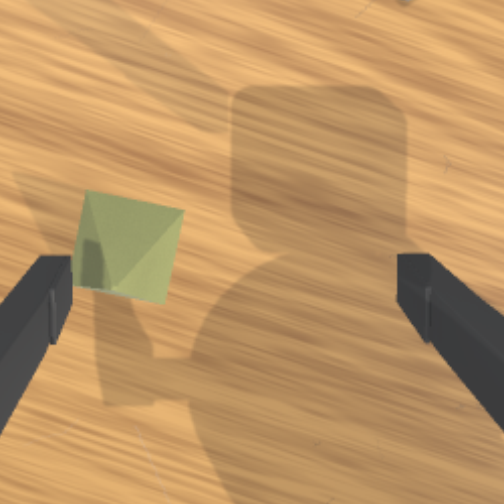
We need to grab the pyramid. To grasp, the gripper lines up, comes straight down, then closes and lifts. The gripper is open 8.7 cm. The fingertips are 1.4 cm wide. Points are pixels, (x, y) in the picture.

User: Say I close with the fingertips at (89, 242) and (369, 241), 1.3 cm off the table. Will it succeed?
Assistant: No
